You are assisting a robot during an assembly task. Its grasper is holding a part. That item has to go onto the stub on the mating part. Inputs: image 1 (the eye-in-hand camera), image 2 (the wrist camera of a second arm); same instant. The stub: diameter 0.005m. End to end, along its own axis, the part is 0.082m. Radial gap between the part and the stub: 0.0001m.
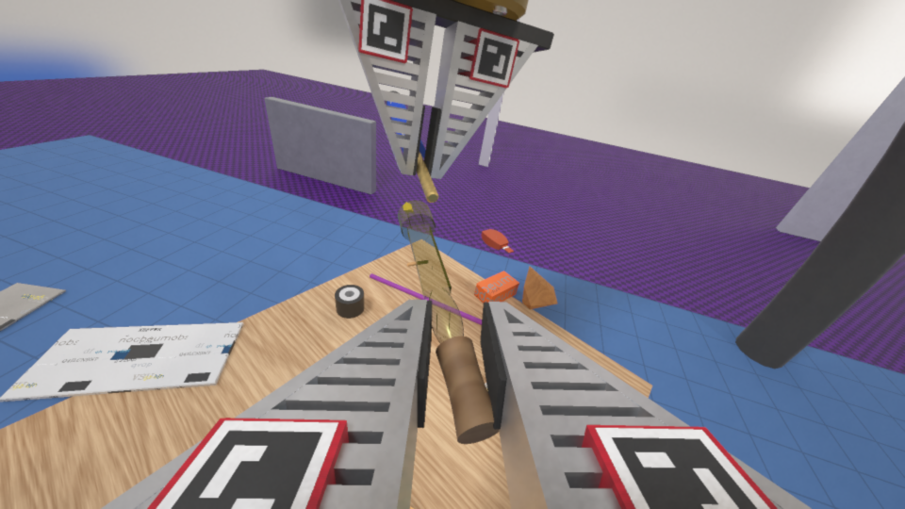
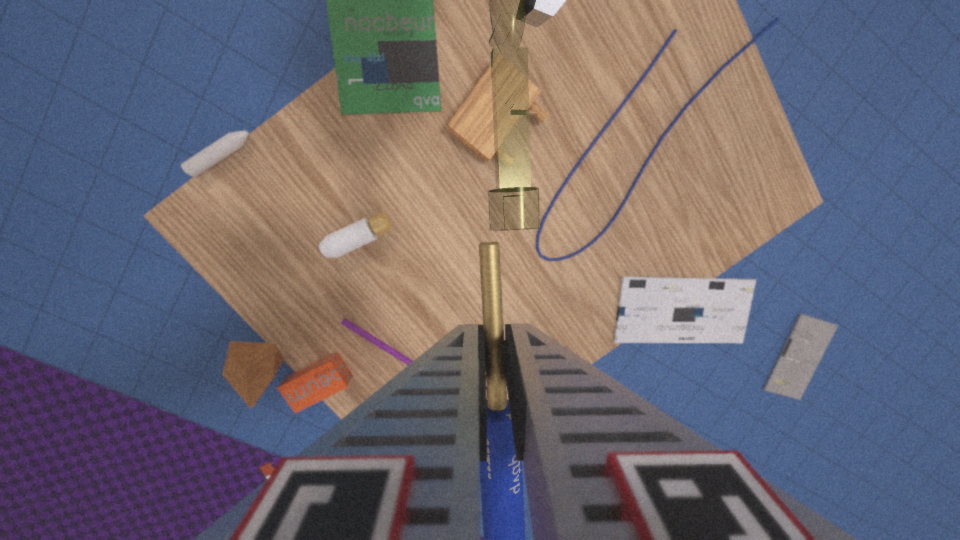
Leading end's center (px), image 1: (414, 214)
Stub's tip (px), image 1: (432, 198)
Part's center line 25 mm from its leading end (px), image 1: (426, 254)
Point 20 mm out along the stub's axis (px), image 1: (444, 228)
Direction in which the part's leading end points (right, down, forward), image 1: [-0.25, -0.64, 0.73]
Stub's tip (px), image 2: (488, 242)
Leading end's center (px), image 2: (514, 229)
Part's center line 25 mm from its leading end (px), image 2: (511, 127)
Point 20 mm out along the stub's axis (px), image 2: (484, 156)
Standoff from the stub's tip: 3 mm
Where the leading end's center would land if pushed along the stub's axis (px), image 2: (515, 239)
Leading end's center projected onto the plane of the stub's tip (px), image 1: (412, 210)

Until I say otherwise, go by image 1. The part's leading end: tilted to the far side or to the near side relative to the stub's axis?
Far side

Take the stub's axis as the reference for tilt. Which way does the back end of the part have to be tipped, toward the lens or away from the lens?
Away from the lens

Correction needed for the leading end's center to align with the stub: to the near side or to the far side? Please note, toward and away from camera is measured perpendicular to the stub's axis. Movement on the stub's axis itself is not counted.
Near side

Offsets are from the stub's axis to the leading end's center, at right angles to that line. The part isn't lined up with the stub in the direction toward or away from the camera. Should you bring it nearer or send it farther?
Nearer
